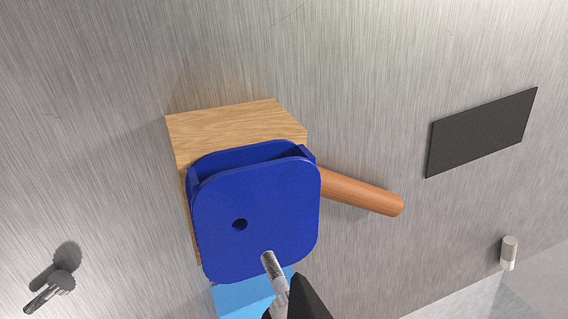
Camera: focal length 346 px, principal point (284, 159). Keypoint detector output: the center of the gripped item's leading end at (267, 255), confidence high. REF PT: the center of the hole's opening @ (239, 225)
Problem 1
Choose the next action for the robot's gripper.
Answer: Shift the gripped item 5.0 mm left and 7.3 mm to the near side. Then slide it straight in.
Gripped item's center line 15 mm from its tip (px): (279, 284)
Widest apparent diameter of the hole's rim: 17 px
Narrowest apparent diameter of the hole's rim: 12 px
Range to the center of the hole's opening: 15.1 cm
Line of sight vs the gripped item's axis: 50.6 degrees
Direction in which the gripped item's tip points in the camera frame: [-0.36, -0.51, 0.78]
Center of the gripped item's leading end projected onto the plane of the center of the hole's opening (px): (255, 230)
